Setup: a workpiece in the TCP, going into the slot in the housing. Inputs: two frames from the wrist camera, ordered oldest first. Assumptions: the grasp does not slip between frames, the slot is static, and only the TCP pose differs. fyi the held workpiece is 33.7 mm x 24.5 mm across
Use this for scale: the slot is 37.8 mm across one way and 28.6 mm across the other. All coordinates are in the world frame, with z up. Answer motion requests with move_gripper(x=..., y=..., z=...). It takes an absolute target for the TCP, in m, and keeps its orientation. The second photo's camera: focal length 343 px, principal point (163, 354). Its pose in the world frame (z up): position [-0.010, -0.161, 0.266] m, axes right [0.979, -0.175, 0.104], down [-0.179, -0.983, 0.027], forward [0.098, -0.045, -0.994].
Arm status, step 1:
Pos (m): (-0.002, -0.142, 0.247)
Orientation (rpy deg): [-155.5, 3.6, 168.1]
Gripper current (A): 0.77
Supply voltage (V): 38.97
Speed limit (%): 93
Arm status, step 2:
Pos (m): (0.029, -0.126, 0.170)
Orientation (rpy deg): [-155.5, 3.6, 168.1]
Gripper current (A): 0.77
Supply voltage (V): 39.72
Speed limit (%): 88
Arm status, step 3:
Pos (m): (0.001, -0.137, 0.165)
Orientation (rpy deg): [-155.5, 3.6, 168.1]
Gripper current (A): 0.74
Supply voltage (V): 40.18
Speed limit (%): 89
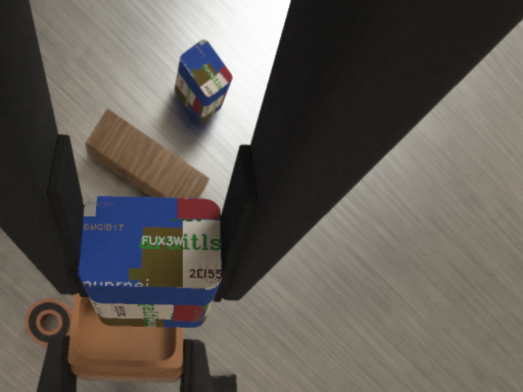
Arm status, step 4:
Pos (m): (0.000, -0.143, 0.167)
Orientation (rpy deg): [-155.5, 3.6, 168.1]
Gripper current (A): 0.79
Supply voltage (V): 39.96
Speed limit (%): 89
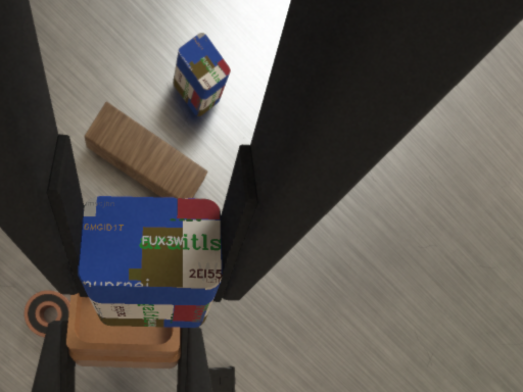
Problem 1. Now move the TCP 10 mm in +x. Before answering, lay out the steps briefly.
Now at (0.000, -0.143, 0.167)
Move by (0.010, 0.000, 0.000)
x: 0.000 + 0.010 = 0.010
y: -0.143 + 0.000 = -0.143
z: 0.167 + 0.000 = 0.167
Answer: move_gripper(x=0.010, y=-0.143, z=0.167)
